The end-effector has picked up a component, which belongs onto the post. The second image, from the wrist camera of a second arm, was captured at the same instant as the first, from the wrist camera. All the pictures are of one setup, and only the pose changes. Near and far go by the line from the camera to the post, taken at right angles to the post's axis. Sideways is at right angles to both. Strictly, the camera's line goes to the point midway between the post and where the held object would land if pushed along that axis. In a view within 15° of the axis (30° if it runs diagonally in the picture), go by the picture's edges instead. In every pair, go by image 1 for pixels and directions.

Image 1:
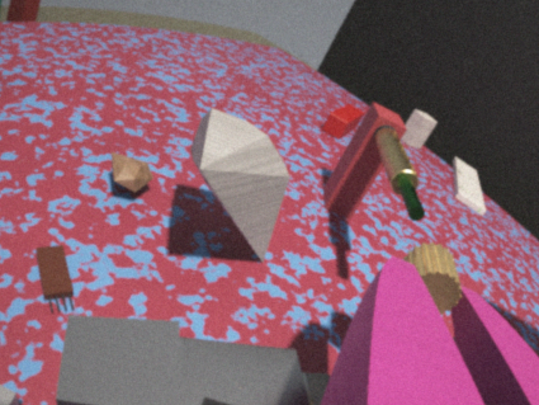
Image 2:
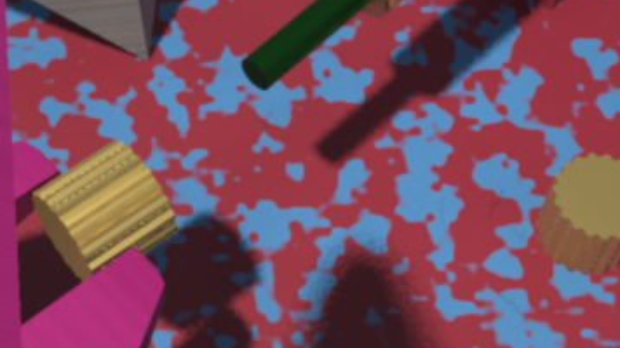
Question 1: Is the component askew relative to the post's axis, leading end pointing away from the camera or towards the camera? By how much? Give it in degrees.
Away, 5 degrees
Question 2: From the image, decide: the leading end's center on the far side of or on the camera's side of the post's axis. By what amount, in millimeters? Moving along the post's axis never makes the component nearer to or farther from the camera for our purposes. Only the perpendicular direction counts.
Far side, 4 mm
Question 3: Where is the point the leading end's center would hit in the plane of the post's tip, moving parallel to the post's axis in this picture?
(413, 223)
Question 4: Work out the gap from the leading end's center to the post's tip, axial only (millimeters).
27 mm

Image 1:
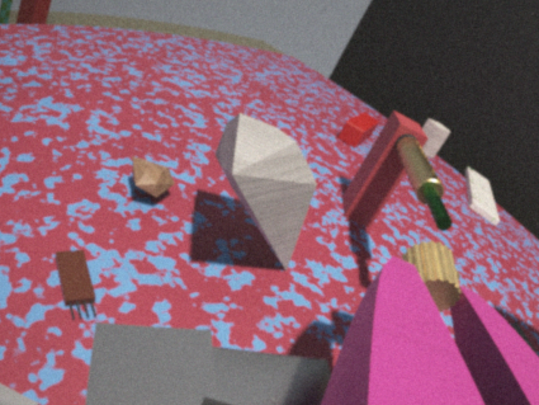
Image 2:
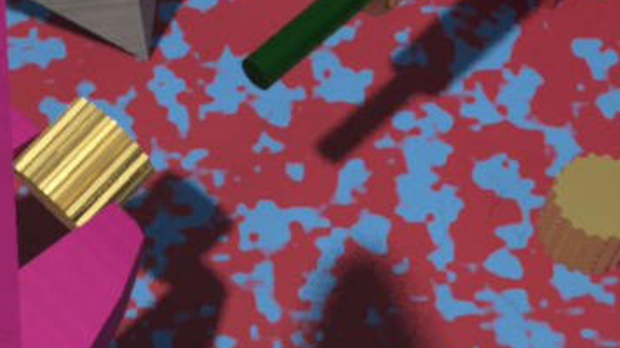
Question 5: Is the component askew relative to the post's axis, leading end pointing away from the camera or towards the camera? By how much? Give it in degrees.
Towards, 8 degrees
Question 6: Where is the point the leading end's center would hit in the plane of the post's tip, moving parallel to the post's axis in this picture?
(414, 225)
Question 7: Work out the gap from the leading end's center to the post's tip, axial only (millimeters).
23 mm

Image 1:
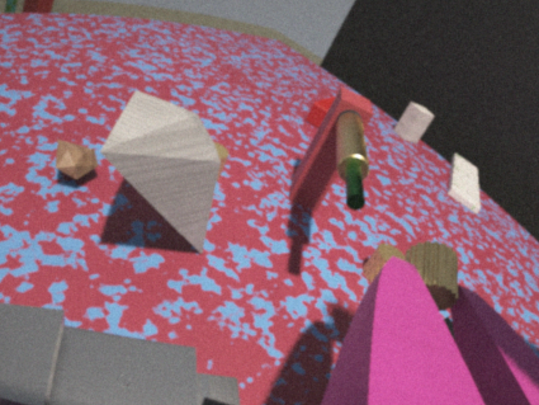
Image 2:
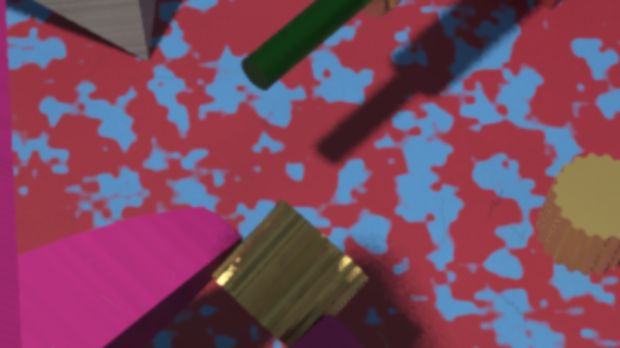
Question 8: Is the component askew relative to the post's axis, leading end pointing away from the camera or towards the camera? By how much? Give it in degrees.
Towards, 15 degrees
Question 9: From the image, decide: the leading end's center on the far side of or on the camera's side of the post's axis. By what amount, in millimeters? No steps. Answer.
Far side, 19 mm
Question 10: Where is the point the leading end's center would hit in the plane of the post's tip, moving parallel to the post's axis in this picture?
(424, 234)
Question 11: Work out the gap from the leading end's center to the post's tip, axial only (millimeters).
14 mm

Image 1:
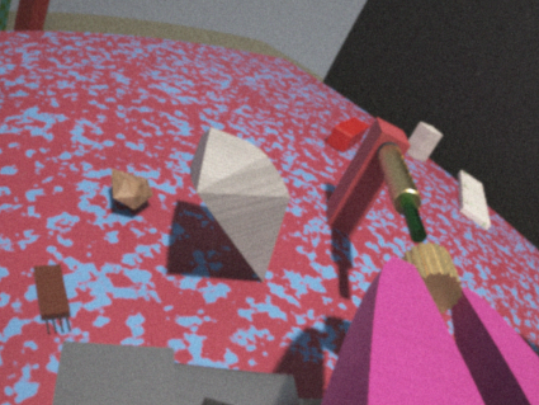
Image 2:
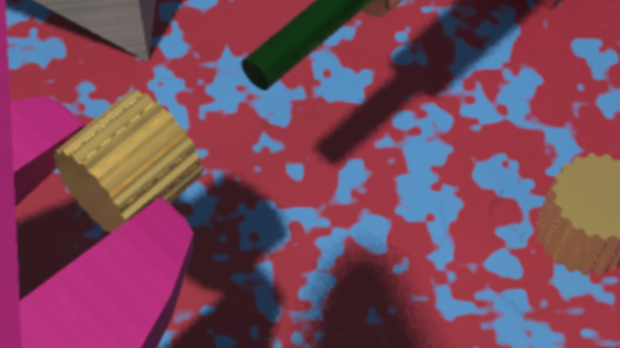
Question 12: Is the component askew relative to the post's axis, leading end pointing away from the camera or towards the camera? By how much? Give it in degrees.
0 degrees
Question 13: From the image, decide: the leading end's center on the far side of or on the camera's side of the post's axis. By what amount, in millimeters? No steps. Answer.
Camera's side, 2 mm
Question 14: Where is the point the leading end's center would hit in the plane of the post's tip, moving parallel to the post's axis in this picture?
(415, 233)
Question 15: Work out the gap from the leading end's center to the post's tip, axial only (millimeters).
19 mm
